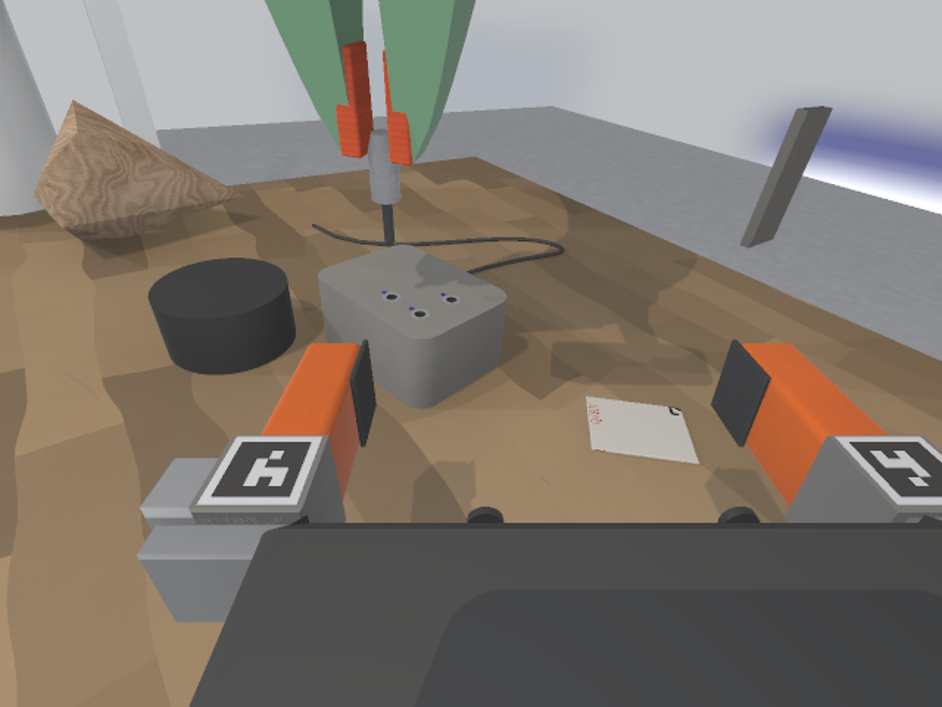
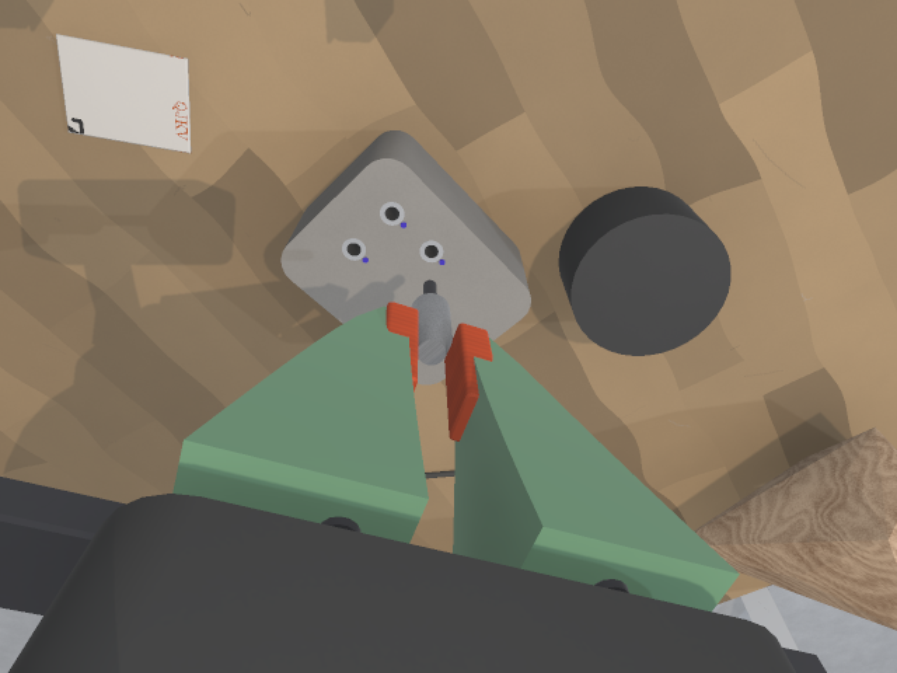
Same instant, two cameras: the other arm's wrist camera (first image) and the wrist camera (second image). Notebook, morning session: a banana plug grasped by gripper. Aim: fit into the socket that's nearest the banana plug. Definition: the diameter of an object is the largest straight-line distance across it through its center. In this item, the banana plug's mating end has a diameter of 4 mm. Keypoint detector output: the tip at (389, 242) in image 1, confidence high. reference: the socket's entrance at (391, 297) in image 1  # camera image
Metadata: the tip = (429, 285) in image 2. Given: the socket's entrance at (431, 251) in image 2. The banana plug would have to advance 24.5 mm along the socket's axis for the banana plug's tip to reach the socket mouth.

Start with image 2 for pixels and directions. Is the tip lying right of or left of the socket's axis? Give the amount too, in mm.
0.0 mm
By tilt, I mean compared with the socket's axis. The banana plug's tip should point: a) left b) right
b
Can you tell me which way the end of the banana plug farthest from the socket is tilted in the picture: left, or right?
Right
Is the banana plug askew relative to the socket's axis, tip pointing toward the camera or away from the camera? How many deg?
4.3° away
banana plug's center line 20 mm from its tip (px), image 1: (386, 193)
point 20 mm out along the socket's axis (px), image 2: (430, 278)
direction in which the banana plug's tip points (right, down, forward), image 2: [-0.05, -0.45, 0.89]
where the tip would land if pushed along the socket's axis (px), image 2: (431, 251)
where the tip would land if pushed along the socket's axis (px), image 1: (391, 297)
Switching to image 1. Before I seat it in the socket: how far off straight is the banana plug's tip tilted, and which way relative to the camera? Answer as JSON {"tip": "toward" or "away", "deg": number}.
{"tip": "away", "deg": 4.0}
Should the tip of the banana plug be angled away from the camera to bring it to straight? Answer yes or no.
no
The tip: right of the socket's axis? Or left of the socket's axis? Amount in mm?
0.0 mm
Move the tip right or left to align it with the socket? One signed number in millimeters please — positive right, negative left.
0.0
